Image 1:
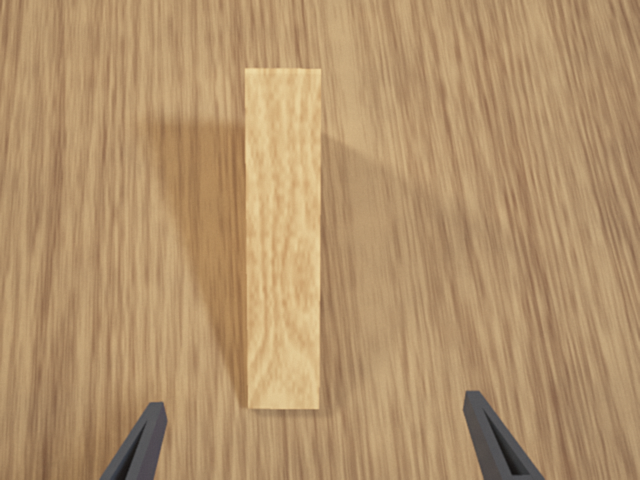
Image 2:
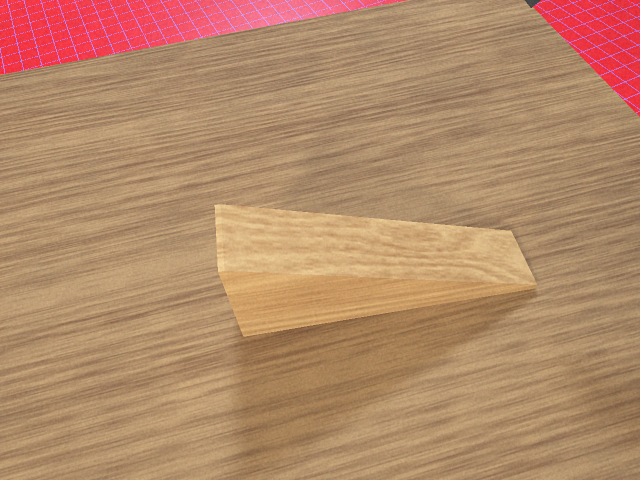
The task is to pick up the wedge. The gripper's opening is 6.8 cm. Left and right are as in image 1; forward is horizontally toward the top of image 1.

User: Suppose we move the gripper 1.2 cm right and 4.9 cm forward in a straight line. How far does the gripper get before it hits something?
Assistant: All the way
